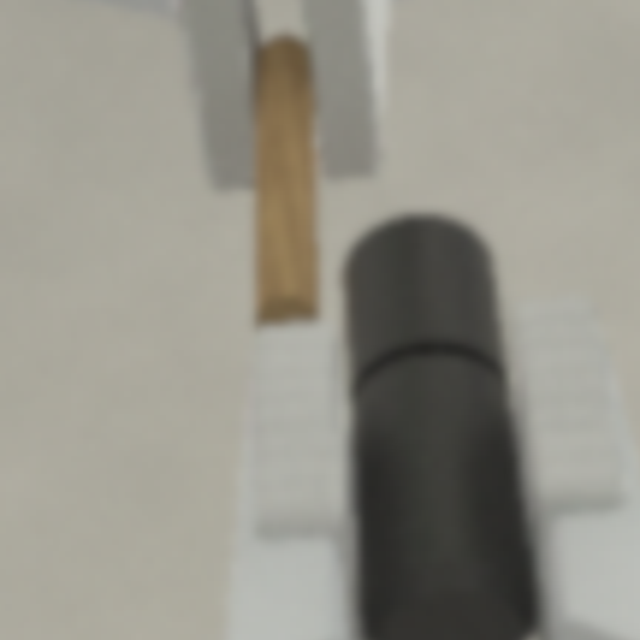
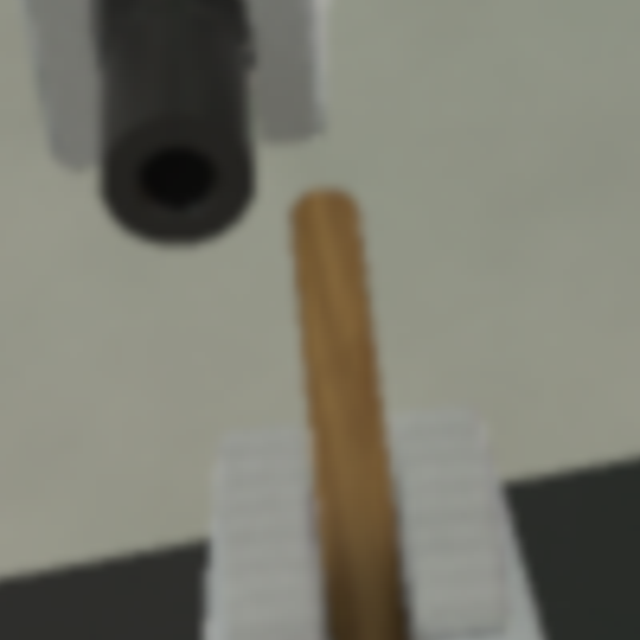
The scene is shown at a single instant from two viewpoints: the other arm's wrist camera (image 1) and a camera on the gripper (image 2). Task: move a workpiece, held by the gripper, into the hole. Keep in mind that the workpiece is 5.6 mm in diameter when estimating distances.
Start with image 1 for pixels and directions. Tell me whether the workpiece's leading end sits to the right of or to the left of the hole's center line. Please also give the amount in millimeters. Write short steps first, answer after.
Tip at (287, 323), hole at (418, 273)
Gap along the axis ≈ 0.4 mm
Pushed straight in, it lands at (287, 327)
Its miss has a component of 133.8 px to the left
Scale that way ≈ 12.3 px/mm
Offset = 133.8 / 12.3 = 10.9 mm
Answer: left, 10.9 mm

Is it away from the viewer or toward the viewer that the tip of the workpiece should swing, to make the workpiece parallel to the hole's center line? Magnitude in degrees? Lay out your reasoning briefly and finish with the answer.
Tip at (287, 323)
30 mm back along its center line: (285, 138)
If it were straight, that would be at (282, 108)
The difference has a component of 28.5 px away from the viewer
At about 8.86 px/mm, that's 28.5 / 8.86 = 3.2 mm
Its tail end leans asin(3.2 / 30) = 6° that way, so its tip points toward the viewer
Answer: away, 6°

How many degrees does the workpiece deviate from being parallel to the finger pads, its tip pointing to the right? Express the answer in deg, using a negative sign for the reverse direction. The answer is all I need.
0

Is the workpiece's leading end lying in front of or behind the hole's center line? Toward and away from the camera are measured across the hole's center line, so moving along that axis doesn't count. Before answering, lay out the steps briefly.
Image 1: tip at (287, 323), hole at (418, 273)
Image 2: tip at (324, 214), hole at (177, 182)
Let g be the gap along the axis, d the offset away from image 1's camera, and s the offset to the right in image 1
s ≈ -10.9 mm
In image 1 it looks -3.0 mm out along the axis: 0.65 g - 0.76 d - 0.04 s = -3.0
In image 2 it looks 2.8 mm out along the axis: 0.57 g + 0.81 d + 0.13 s = 2.8
Solving: g = 0.4 mm, d = 4.9 mm
Answer: behind
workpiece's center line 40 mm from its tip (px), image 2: (367, 614)
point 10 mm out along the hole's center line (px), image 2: (179, 260)
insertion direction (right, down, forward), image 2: [-0.02, -0.72, 0.69]
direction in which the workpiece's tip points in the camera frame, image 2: [-0.03, -0.79, 0.61]
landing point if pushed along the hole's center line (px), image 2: (324, 211)

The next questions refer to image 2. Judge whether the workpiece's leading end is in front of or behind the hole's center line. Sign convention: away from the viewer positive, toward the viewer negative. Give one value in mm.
3.7

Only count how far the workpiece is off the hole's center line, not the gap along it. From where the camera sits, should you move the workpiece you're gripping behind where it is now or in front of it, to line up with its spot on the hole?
In front
